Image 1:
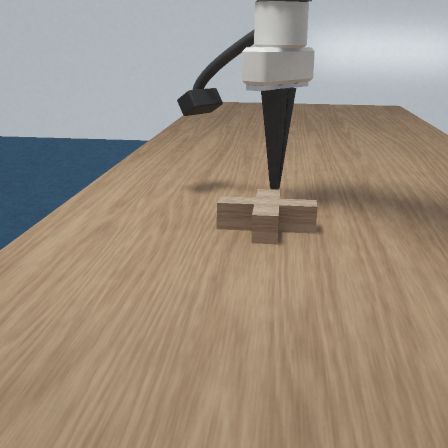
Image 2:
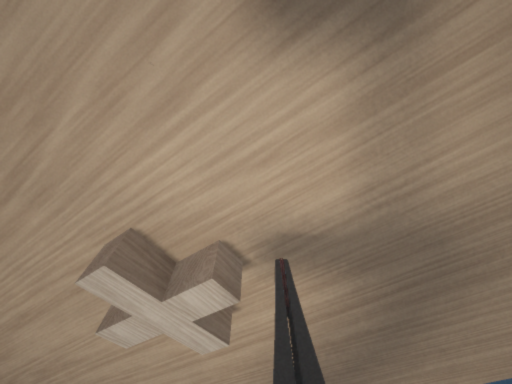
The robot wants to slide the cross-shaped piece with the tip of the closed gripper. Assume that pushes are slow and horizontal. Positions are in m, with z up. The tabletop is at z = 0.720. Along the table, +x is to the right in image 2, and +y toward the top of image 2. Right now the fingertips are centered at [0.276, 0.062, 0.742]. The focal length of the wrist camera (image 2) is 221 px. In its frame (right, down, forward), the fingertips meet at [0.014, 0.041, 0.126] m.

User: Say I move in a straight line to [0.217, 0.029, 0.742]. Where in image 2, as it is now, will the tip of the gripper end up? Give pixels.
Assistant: [187, 298]

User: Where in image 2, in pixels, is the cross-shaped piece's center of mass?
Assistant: [170, 297]

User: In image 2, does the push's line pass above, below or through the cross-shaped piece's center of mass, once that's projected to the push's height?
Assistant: Through it

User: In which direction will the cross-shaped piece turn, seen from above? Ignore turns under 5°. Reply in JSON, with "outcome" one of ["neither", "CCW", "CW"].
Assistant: {"outcome": "neither"}

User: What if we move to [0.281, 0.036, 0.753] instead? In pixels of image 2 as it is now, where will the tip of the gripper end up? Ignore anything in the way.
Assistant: [289, 309]

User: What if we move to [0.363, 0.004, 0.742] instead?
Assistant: [399, 318]

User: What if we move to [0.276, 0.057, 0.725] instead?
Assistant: [277, 248]

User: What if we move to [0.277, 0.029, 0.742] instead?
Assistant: [279, 297]

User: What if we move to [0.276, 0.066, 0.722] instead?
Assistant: [278, 233]

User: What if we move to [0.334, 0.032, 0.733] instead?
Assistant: [362, 283]
